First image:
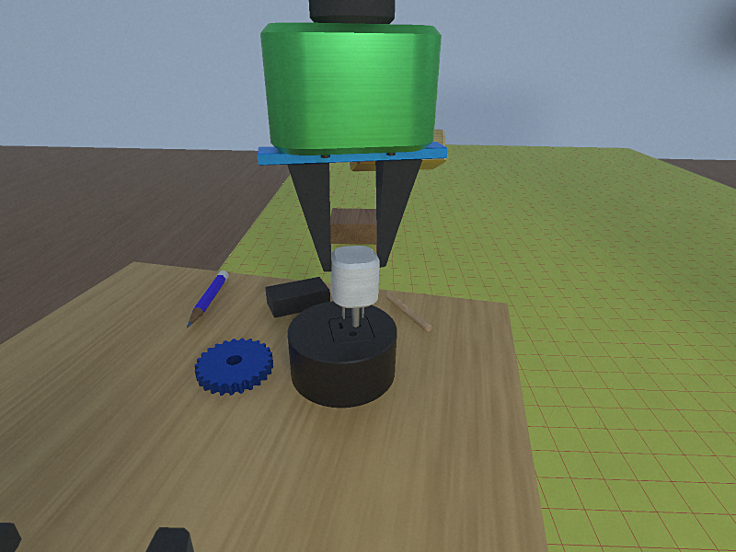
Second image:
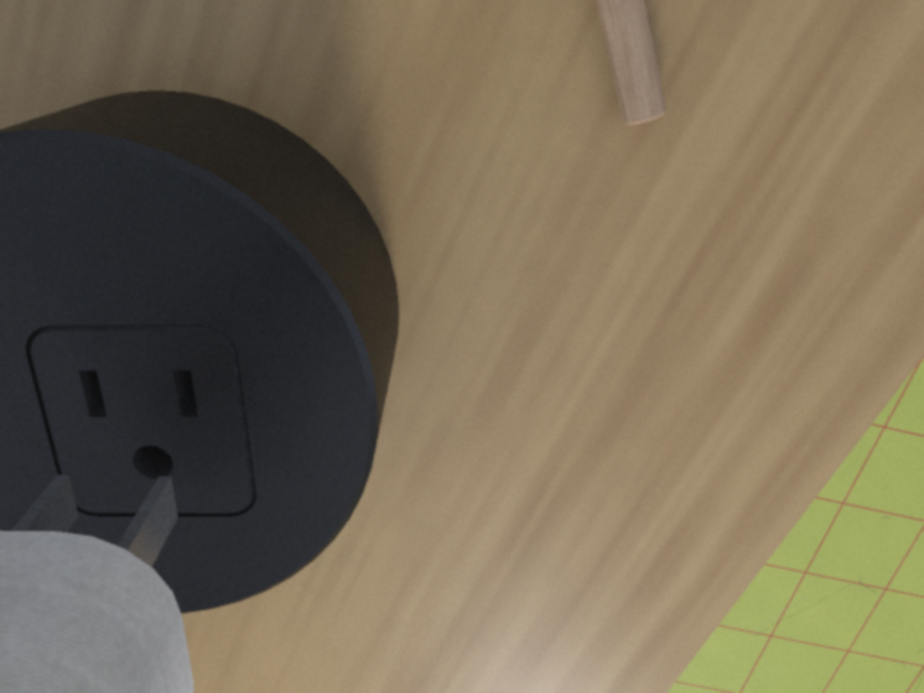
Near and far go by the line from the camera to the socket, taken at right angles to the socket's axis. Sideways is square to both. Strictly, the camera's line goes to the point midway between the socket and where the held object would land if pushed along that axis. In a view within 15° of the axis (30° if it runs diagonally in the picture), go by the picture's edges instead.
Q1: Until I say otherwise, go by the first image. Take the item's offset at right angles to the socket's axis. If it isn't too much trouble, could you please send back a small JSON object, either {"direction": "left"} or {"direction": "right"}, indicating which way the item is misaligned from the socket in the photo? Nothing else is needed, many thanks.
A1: {"direction": "right"}

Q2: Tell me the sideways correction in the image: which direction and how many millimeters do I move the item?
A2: Left, 2.0 mm

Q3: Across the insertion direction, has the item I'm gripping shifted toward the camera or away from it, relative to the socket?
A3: It has shifted toward the camera.
